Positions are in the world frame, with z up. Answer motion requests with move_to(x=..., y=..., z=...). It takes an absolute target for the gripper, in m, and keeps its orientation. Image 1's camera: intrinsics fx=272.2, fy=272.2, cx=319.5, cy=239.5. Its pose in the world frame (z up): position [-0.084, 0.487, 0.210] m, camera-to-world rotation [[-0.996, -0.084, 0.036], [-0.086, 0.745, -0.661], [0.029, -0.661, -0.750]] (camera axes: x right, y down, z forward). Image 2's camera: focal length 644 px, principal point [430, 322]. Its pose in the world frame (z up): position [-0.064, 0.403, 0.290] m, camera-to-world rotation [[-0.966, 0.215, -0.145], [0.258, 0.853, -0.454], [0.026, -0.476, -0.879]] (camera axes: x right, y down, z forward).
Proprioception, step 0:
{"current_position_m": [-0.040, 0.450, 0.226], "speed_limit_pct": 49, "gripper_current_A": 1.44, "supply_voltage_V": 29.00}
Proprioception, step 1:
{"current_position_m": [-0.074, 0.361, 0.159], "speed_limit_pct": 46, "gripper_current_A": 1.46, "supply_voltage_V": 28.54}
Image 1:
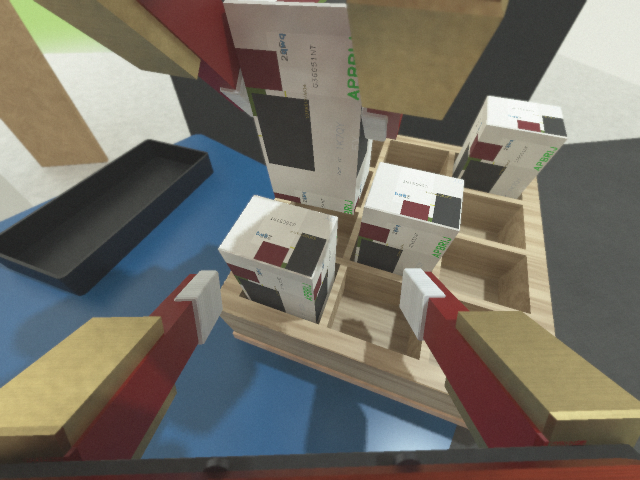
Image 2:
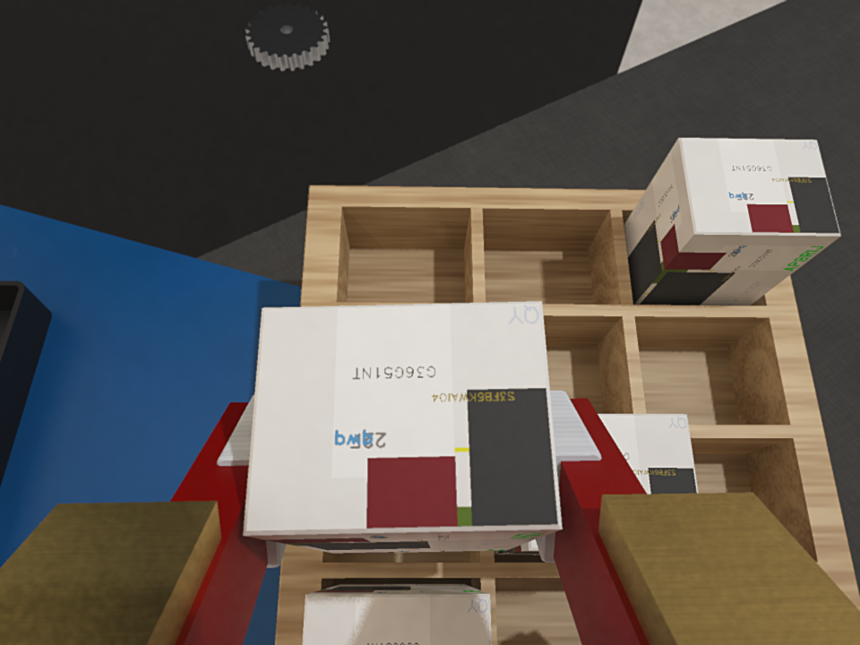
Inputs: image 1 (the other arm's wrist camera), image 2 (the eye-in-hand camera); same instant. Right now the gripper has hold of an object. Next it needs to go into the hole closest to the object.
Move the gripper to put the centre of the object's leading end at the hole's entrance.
move_to(x=-0.070, y=0.354, z=0.119)
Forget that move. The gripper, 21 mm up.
move_to(x=-0.074, y=0.361, z=0.180)
